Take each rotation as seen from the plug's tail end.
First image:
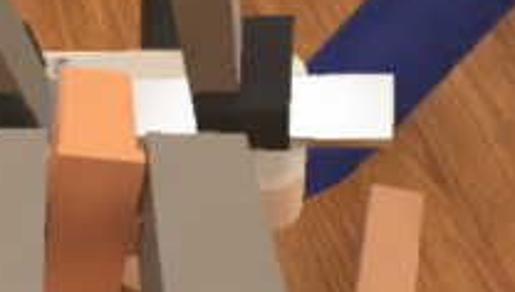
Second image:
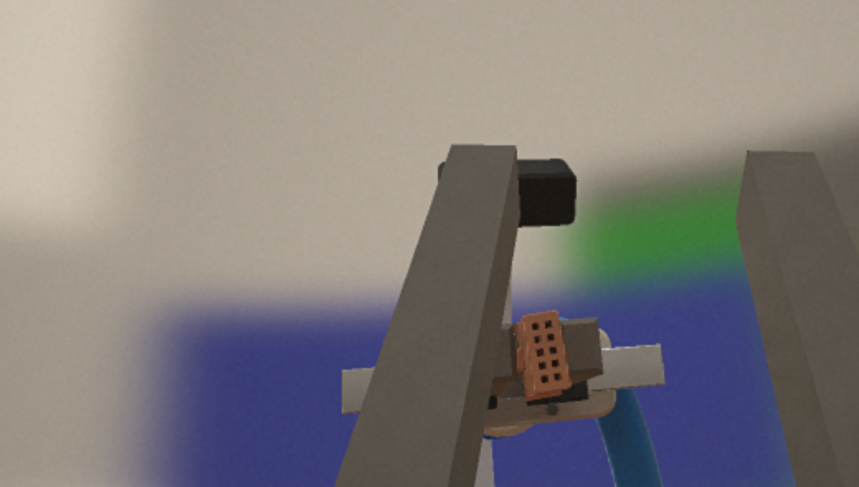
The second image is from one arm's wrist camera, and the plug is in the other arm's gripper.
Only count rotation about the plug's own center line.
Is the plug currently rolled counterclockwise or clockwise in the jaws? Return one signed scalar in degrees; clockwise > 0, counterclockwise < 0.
5.2

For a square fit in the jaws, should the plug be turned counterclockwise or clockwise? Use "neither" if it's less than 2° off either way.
Counterclockwise
